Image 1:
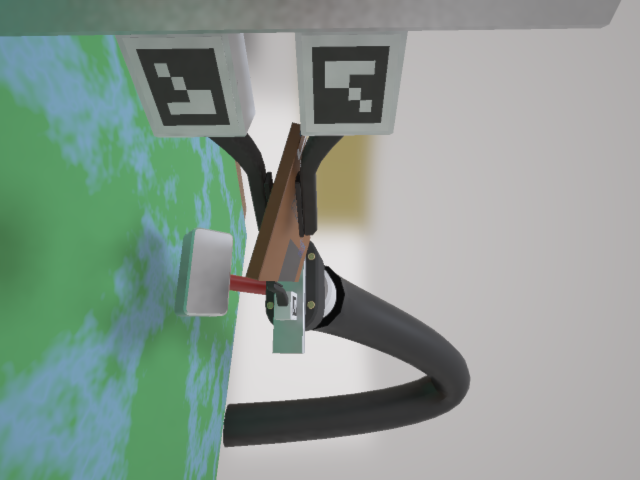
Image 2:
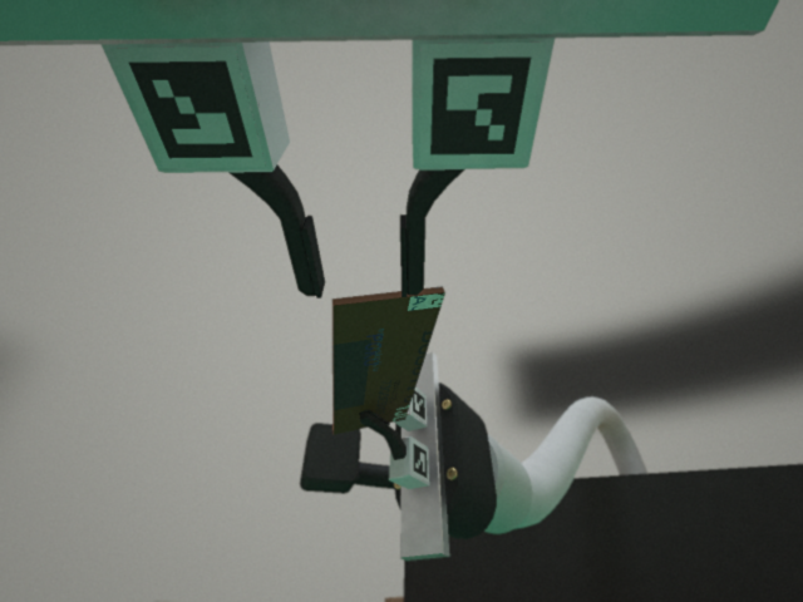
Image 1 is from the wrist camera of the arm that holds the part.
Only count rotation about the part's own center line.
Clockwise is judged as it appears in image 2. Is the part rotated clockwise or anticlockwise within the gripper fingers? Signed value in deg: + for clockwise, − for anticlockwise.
-16

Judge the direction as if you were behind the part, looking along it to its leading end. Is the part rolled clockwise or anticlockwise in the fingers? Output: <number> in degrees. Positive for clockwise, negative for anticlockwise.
16
